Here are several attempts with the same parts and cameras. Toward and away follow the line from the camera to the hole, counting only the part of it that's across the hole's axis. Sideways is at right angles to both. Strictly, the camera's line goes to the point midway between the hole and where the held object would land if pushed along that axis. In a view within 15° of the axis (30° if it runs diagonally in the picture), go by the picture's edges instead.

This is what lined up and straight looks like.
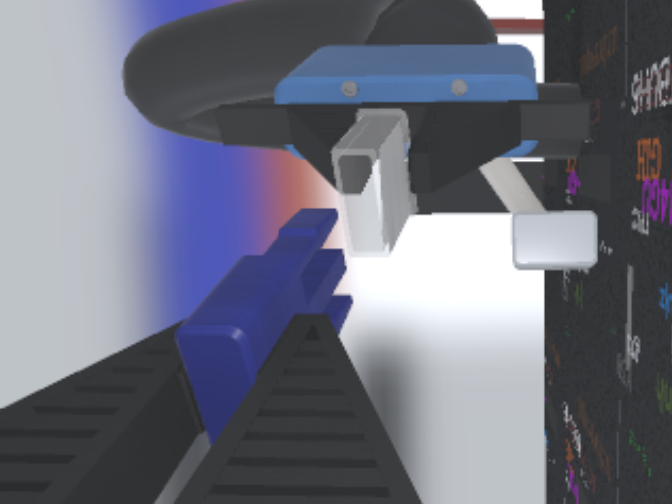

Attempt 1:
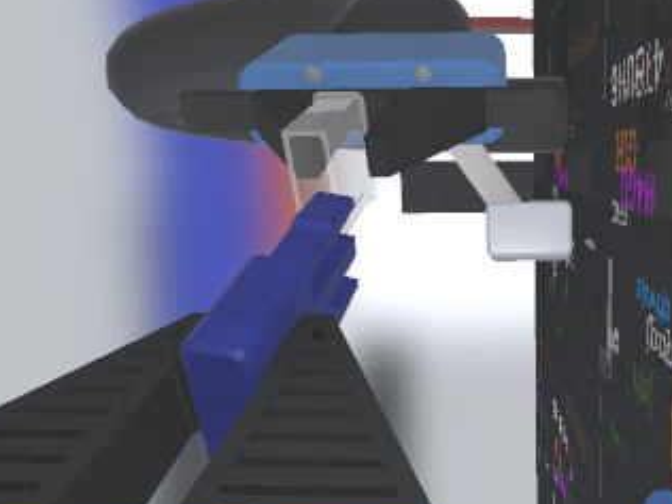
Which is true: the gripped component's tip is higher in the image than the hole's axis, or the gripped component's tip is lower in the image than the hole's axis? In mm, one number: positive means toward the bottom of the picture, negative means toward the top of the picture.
0

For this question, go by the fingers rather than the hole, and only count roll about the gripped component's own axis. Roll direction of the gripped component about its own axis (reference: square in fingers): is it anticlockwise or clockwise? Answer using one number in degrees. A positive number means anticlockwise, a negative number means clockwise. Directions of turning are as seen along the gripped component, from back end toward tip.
-8

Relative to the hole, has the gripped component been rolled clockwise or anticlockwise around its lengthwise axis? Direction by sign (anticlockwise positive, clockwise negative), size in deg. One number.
-8

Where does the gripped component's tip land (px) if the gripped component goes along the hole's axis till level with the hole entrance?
x=372, y=188

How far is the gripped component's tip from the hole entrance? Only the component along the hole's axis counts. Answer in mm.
30 mm

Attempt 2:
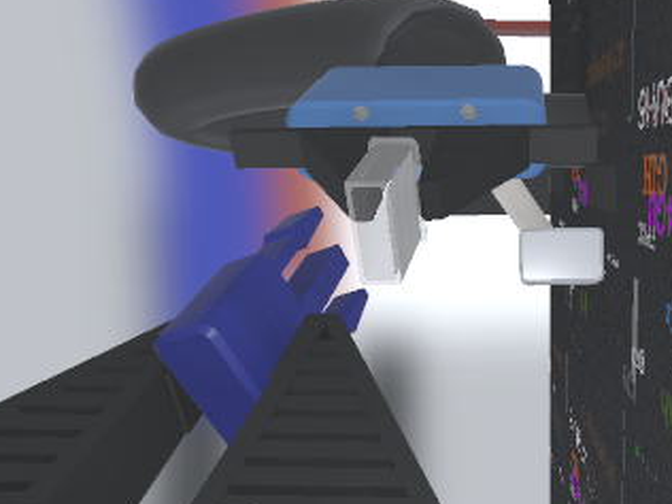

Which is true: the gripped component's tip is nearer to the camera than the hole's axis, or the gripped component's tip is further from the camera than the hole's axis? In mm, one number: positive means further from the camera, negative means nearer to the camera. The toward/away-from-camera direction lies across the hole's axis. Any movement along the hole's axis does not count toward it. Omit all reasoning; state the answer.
-5

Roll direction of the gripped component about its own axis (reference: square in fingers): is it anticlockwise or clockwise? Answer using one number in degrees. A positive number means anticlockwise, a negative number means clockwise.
19

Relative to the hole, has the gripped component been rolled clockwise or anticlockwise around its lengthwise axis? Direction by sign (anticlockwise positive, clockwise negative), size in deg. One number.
19

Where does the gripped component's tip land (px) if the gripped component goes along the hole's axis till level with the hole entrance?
x=362, y=206

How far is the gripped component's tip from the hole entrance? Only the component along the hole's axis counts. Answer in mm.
27 mm

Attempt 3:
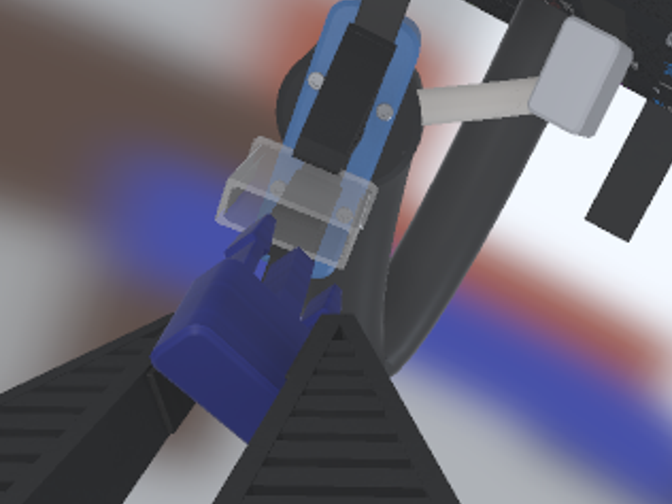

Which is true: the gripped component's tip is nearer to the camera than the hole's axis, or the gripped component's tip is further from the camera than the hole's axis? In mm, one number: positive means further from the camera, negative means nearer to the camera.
4

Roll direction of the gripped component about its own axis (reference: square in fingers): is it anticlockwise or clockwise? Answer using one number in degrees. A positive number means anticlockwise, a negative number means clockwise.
32

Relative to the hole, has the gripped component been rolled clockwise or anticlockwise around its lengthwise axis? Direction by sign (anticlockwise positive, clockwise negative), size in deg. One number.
-31

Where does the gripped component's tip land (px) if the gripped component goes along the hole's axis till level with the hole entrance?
x=299, y=250

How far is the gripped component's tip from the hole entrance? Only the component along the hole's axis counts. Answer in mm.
7 mm

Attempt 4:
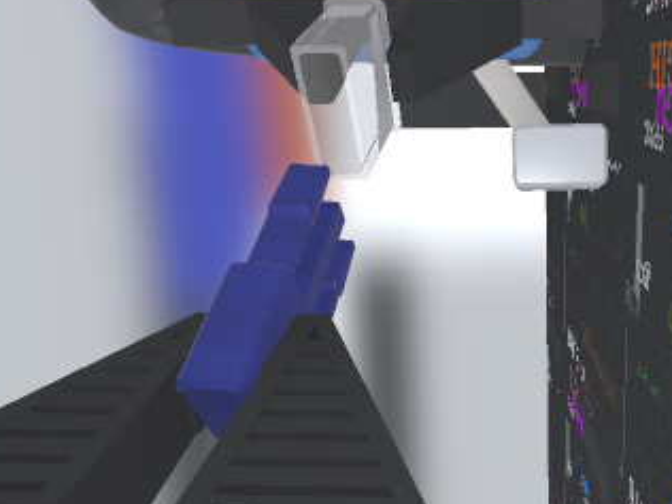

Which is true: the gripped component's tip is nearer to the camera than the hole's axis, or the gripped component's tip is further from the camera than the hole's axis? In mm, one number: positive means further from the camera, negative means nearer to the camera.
11

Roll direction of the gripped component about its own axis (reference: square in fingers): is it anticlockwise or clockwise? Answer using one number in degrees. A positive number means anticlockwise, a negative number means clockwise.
0

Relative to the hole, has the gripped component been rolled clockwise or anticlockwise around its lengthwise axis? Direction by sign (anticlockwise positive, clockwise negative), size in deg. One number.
0

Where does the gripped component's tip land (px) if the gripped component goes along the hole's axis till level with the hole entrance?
x=341, y=177

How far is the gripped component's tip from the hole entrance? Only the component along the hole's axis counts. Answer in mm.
13 mm

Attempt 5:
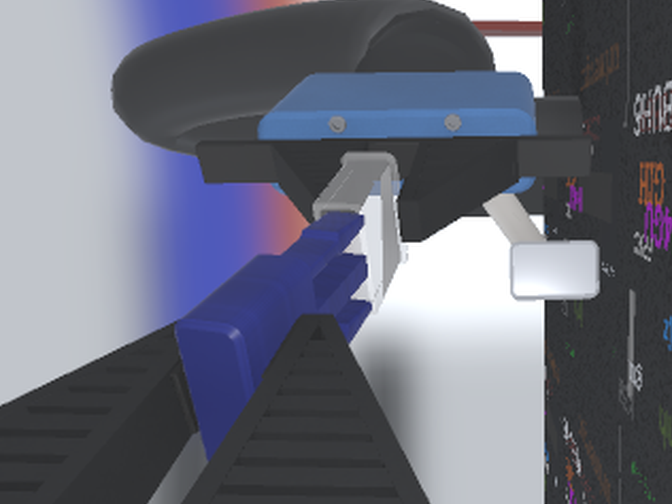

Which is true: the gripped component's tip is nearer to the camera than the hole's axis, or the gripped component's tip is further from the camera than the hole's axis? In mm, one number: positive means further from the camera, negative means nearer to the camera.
-7

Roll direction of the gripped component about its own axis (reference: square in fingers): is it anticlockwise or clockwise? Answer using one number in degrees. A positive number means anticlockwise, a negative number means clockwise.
-3

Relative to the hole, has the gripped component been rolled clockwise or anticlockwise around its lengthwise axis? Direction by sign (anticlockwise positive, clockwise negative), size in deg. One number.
-3

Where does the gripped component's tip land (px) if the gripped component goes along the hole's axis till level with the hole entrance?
x=363, y=241

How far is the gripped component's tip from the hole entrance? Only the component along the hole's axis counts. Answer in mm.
10 mm

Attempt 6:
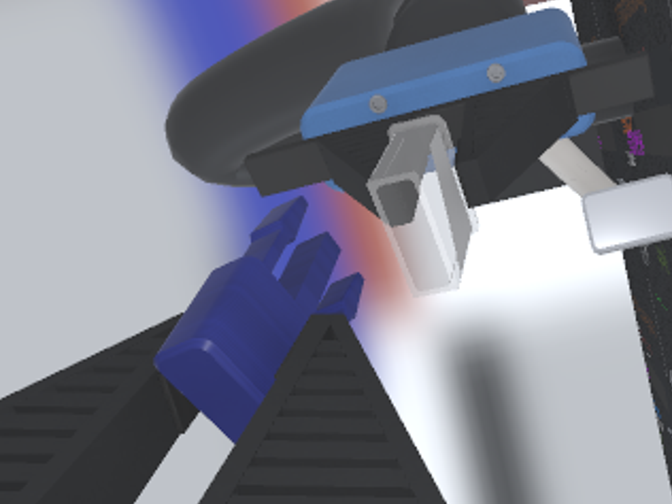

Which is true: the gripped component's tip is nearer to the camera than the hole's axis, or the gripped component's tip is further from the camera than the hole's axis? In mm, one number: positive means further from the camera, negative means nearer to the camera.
10

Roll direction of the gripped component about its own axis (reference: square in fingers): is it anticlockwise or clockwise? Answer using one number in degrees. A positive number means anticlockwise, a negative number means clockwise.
25

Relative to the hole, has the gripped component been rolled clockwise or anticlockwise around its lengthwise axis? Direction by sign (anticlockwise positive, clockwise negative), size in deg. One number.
11

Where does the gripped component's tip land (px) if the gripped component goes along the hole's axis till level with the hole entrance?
x=321, y=242

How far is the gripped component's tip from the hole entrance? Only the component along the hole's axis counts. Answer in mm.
1 mm

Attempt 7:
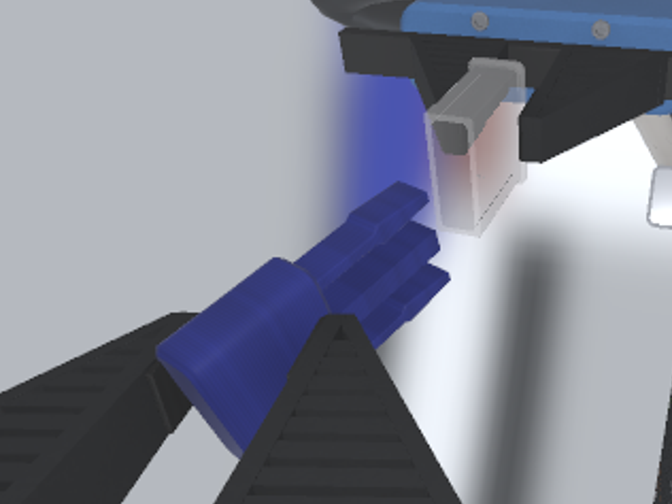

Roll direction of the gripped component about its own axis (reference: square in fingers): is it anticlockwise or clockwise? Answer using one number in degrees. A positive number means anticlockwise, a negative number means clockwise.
6

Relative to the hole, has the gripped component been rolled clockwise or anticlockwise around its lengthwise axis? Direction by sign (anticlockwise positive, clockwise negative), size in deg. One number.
1

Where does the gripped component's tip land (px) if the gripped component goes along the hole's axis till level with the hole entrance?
x=463, y=185

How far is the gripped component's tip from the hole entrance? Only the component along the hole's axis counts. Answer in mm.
19 mm
